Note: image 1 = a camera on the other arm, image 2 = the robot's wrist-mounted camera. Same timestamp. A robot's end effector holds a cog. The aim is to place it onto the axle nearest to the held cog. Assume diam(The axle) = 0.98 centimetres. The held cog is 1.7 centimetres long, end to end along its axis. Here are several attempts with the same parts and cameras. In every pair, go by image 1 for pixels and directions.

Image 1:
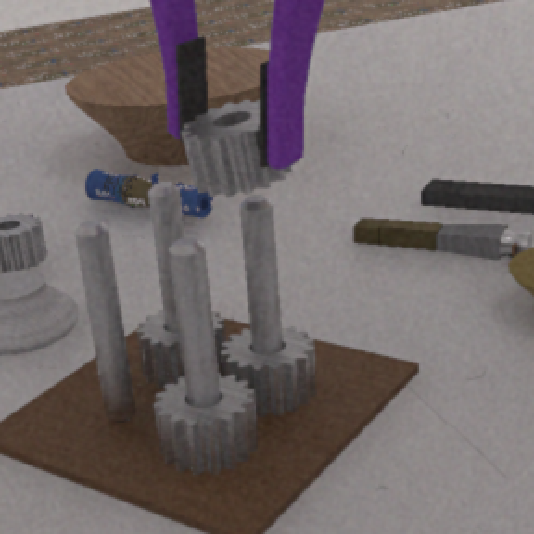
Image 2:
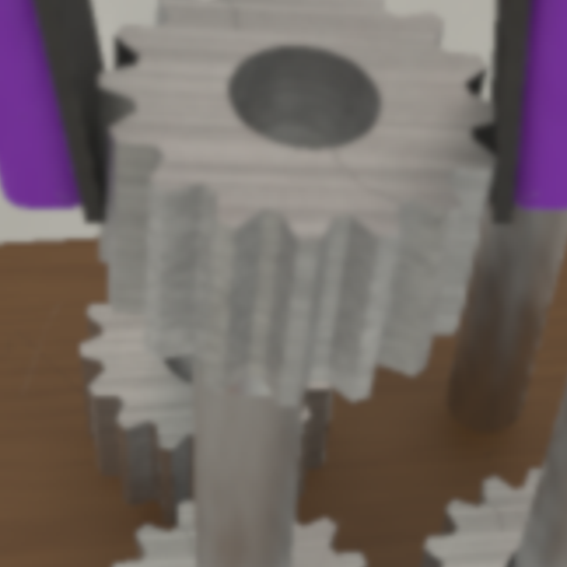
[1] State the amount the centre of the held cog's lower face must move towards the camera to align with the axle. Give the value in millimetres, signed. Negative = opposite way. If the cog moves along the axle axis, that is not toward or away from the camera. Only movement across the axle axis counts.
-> 0.7
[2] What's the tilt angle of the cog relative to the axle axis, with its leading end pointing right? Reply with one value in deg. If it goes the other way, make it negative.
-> 7
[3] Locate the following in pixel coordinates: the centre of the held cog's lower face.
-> (243, 174)
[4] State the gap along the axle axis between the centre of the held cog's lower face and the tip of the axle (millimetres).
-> 7.3

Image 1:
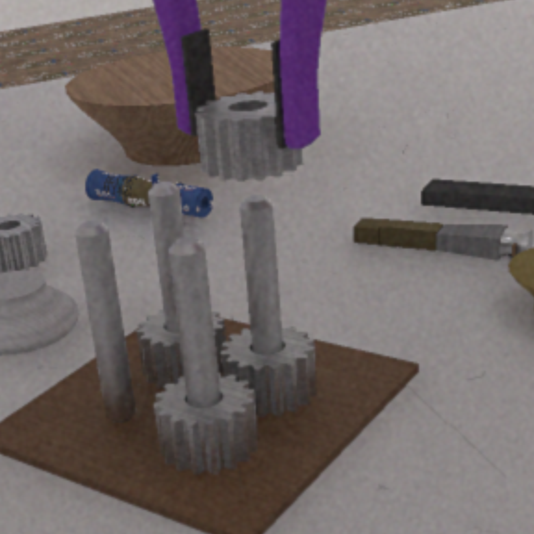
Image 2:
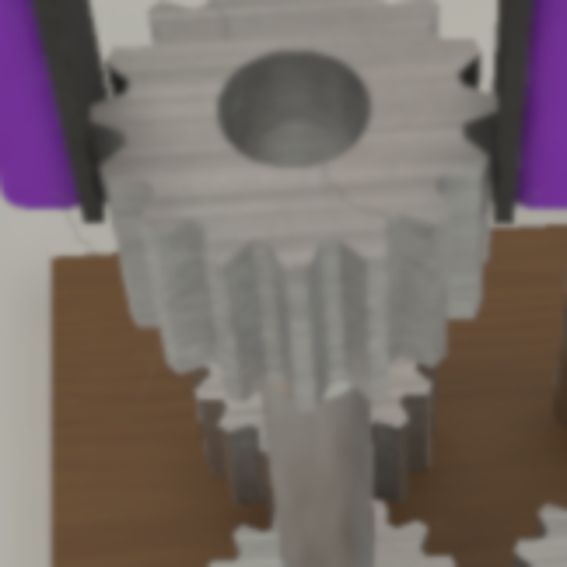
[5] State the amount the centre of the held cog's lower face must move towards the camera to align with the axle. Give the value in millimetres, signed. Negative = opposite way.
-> -0.3
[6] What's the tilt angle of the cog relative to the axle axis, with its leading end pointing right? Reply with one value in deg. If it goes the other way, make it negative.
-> 0
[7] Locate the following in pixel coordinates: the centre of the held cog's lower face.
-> (252, 164)
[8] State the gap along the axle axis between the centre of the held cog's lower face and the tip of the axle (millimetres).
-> 10.4

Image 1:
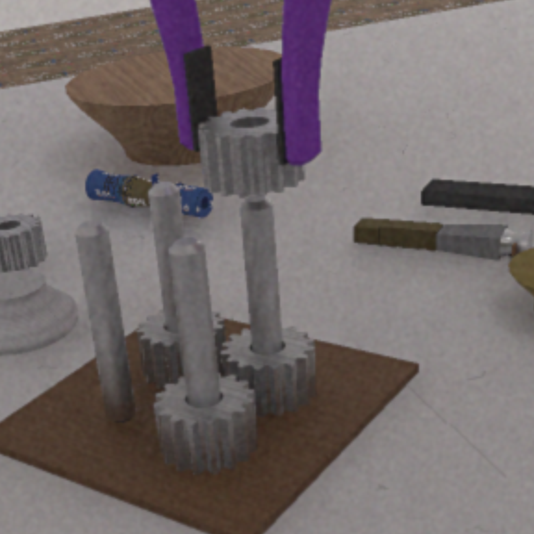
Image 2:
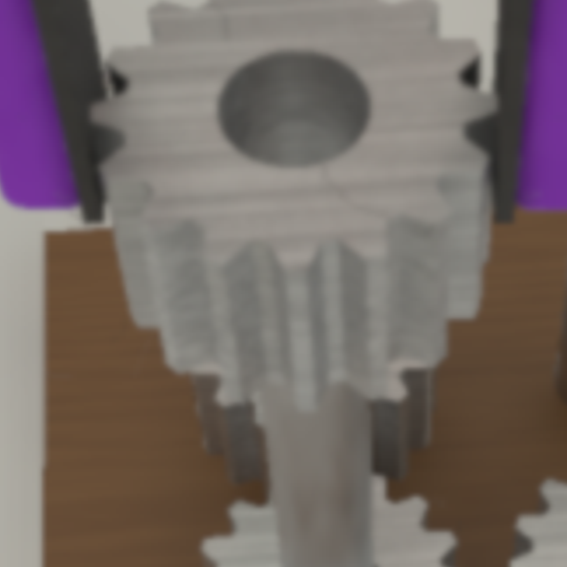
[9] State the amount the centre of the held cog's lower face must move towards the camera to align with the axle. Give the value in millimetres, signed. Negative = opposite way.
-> 0.0
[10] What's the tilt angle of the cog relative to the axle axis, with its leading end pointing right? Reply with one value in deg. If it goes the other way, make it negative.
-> 0
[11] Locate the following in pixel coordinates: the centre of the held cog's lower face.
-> (254, 179)
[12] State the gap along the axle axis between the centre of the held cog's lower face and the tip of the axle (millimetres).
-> 5.7

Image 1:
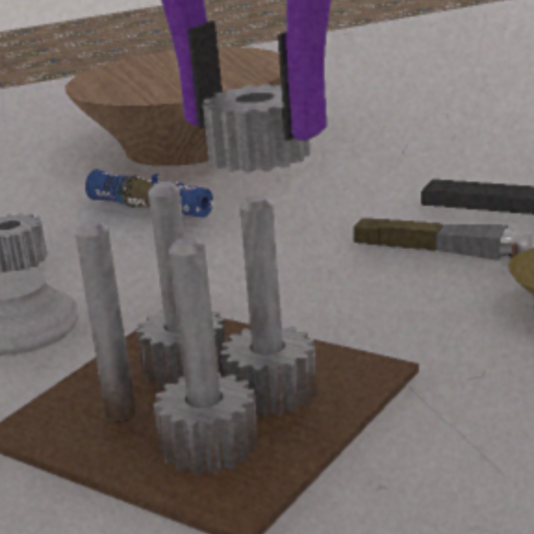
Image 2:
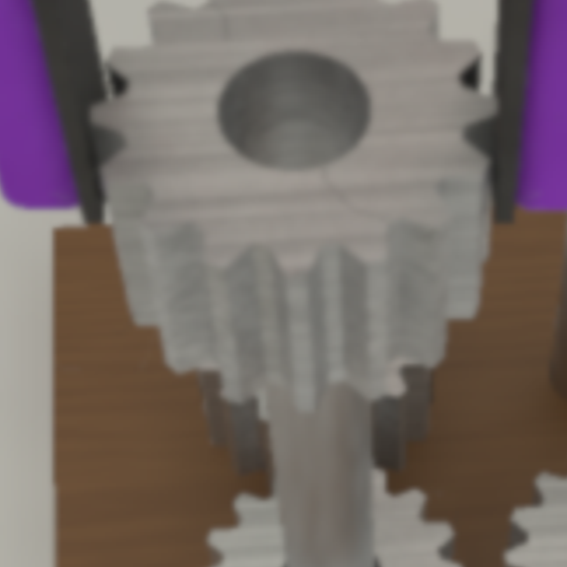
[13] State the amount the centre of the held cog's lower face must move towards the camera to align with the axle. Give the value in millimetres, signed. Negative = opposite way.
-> 2.6
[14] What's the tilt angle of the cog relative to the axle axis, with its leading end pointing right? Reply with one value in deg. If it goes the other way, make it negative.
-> 0
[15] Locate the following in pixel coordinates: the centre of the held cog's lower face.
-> (259, 156)
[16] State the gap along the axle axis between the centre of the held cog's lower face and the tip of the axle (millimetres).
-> 11.7

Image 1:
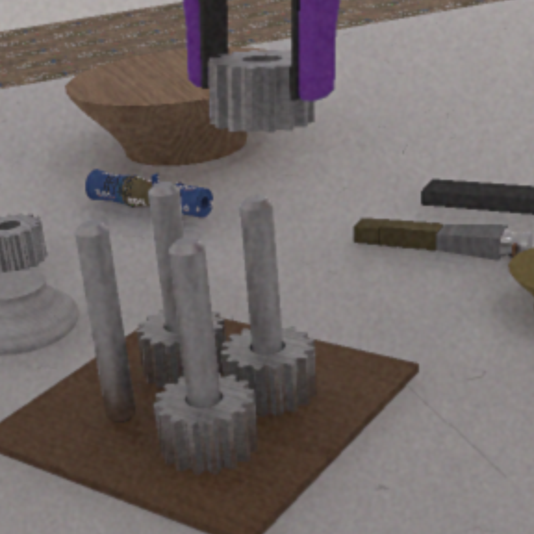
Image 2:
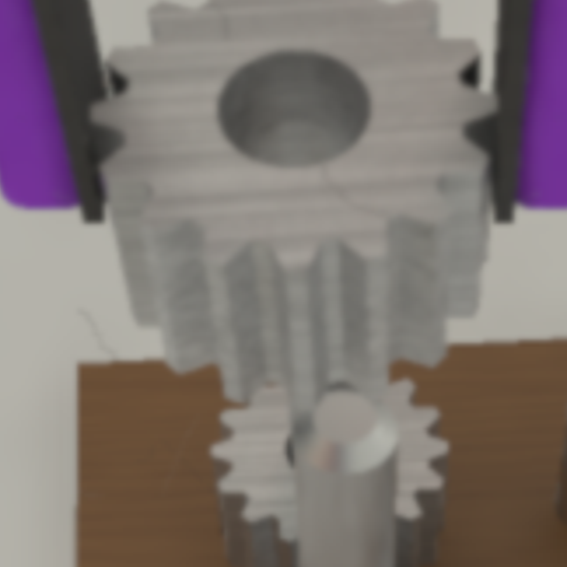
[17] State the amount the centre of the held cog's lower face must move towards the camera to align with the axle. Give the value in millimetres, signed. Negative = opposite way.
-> -0.3
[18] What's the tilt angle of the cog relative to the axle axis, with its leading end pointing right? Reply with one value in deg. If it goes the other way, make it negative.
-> -4
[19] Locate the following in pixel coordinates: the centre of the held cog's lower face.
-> (262, 120)
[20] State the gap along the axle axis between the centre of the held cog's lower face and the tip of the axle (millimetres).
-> 22.8

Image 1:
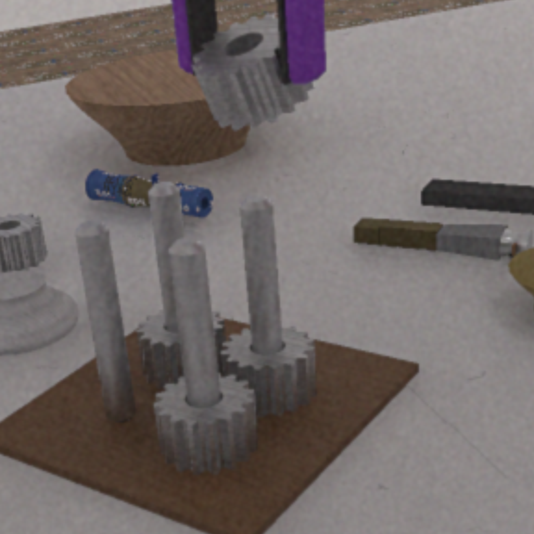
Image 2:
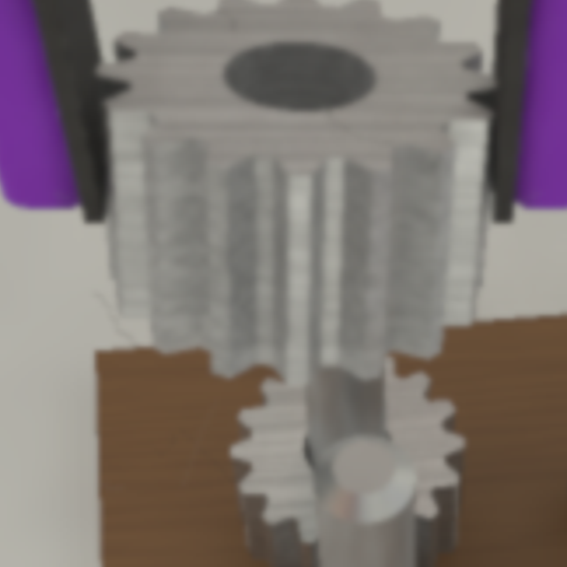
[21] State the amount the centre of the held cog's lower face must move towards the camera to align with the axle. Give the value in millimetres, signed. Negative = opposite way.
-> -2.2
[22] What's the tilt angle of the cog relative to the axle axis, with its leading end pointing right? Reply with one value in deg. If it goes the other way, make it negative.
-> 15
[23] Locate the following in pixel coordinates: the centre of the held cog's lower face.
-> (263, 98)
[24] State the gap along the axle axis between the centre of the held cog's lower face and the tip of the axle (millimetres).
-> 29.6
